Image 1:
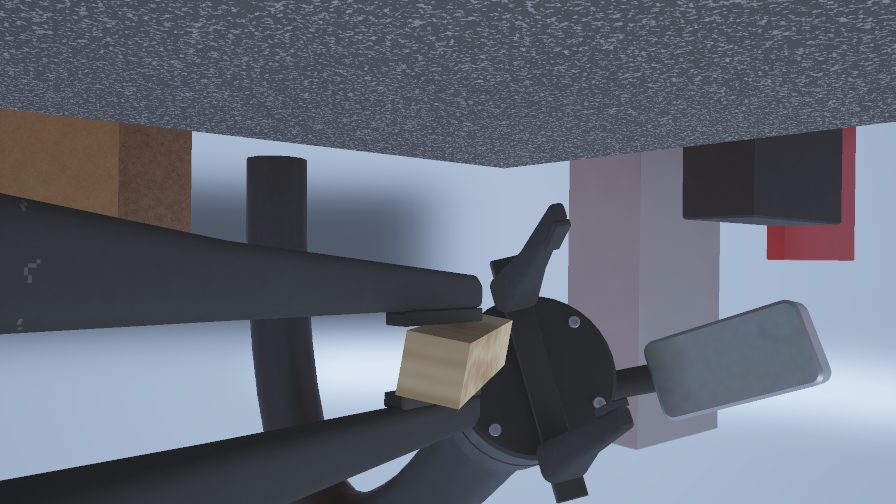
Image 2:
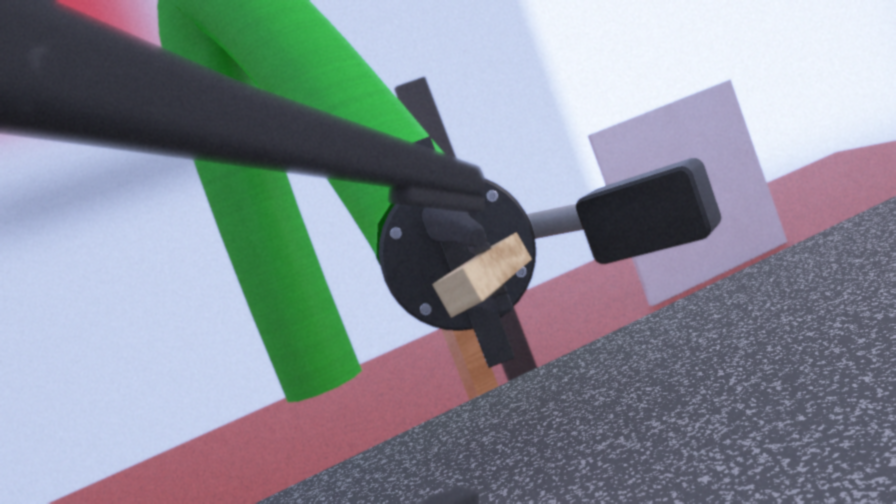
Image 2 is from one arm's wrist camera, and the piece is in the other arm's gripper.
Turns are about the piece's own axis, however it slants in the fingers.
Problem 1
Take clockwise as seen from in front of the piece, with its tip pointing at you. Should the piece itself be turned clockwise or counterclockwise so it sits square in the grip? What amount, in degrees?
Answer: clockwise, 9°
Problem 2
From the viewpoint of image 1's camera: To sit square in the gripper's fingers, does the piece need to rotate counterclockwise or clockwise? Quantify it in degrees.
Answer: counterclockwise, 9°
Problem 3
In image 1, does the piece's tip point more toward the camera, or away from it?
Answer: away
